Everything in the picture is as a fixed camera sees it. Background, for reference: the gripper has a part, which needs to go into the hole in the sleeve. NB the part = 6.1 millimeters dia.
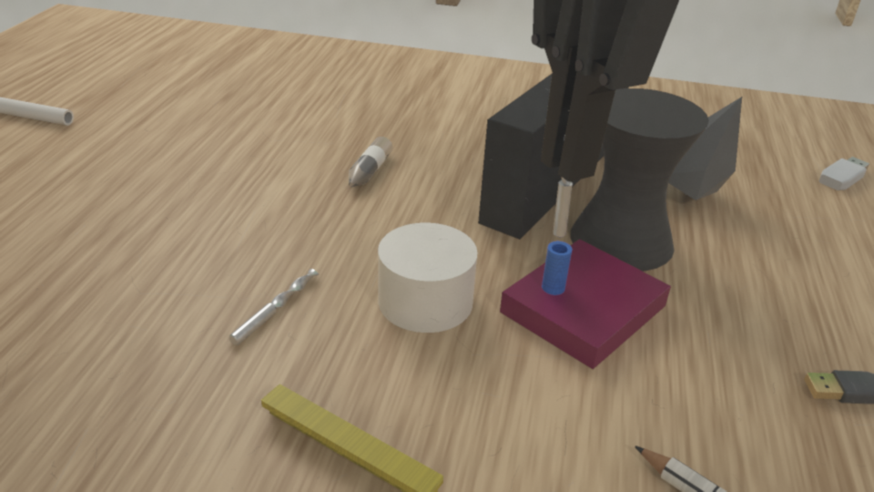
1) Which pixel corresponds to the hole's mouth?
[559, 248]

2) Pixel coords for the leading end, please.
[559, 234]

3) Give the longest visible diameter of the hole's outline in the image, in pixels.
16 px

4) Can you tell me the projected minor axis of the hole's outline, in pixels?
9 px

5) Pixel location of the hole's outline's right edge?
[568, 249]

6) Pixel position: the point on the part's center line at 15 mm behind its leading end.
[562, 206]

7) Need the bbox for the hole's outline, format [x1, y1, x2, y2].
[551, 243, 568, 252]

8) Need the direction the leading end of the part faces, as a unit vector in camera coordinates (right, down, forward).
[-0.02, 0.84, 0.54]

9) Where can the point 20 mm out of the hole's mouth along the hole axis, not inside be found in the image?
[565, 212]

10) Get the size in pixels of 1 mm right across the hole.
2.1

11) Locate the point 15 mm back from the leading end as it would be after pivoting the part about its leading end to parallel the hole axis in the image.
[563, 207]

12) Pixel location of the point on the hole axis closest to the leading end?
[562, 233]

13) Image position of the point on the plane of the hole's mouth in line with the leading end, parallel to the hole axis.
[556, 249]

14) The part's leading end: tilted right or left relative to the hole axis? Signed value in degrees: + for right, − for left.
2

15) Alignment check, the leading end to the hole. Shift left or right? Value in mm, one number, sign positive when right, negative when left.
1.3

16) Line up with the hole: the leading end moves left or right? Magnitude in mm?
right, 1.3 mm

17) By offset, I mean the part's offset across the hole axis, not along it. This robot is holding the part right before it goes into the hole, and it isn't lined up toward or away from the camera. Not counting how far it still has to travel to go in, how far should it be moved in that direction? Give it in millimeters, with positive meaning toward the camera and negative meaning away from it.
-1.3 mm

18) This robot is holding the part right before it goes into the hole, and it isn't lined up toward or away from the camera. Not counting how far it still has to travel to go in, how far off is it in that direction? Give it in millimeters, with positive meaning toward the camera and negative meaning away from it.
+1.3 mm
